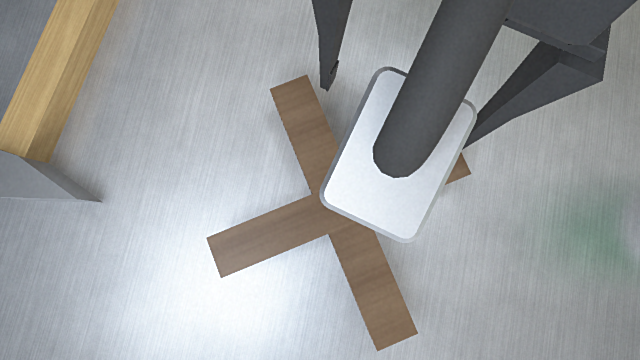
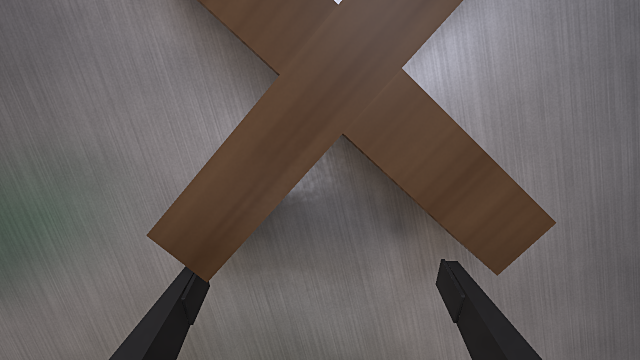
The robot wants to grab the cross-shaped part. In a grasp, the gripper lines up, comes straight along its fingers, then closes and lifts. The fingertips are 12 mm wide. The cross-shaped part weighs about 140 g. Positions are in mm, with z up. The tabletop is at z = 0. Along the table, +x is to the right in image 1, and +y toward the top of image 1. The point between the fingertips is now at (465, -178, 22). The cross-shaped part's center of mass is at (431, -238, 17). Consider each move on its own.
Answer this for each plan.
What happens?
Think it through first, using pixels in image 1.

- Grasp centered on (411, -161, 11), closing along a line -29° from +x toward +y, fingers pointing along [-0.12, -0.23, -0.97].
Open fingertips: (253, 62) and (363, 121)
Their height above the table: 11 mm
Way in: clear.
The fingers overlap it by 22 mm from their tips.
They meet a corner or a slope.
That's too steep for friction to hold.
Answer: It slips out as the fingers close.

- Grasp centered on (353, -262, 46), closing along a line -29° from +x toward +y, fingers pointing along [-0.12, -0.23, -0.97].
Open fingertips: (128, 212) and (263, 290)
Their height above the table: 46 mm
Way in: clear.
Between the pads: nothing. They close 12 mm short of it.
Answer: The fingers miss it, and close on air.
